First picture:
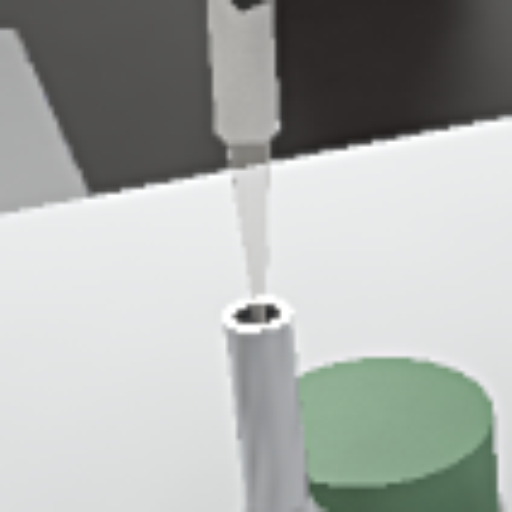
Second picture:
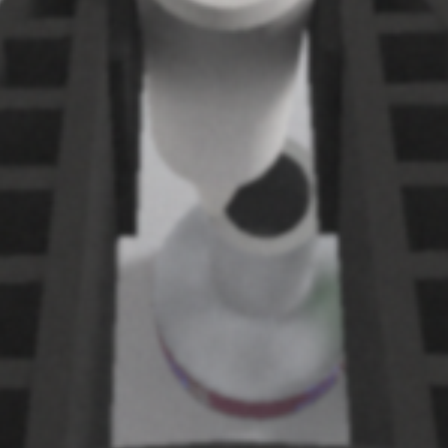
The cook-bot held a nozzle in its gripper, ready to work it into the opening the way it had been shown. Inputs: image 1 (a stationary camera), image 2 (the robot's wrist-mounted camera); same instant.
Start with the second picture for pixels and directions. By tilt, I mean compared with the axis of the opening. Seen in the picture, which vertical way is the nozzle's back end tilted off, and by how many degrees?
Down, 2°
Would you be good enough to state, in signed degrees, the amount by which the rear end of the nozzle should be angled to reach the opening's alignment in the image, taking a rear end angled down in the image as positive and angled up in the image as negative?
-2°
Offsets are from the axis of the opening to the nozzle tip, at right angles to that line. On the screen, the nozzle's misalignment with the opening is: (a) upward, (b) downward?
(b) downward
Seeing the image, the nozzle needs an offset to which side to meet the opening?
The right
